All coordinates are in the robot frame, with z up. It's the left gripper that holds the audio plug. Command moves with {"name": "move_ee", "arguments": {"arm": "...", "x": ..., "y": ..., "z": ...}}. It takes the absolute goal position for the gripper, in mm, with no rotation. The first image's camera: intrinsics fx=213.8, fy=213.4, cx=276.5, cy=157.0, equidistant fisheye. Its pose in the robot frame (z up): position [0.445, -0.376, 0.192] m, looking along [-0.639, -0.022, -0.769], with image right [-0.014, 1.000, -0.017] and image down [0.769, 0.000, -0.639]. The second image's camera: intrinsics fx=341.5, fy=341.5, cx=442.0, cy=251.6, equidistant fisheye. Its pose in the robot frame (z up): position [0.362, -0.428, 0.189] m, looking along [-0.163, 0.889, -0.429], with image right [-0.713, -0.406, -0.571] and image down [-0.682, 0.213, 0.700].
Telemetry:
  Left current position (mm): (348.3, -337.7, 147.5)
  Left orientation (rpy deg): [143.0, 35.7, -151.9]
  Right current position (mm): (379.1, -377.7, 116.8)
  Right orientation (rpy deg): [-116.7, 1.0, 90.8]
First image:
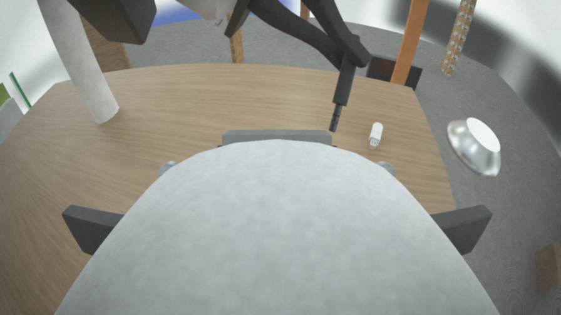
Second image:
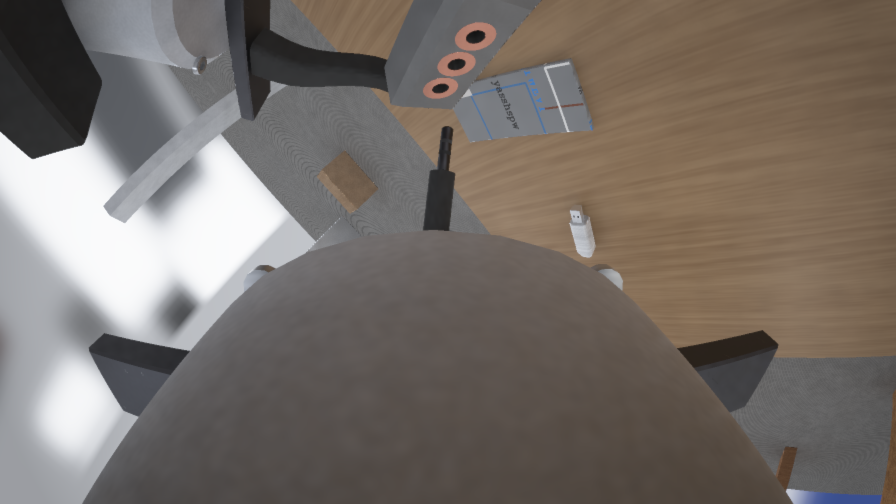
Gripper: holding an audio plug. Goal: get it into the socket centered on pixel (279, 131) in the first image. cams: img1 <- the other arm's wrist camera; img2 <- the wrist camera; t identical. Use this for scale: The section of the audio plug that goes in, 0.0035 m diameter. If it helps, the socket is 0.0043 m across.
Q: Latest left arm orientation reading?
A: [143.0, 35.7, -151.9]
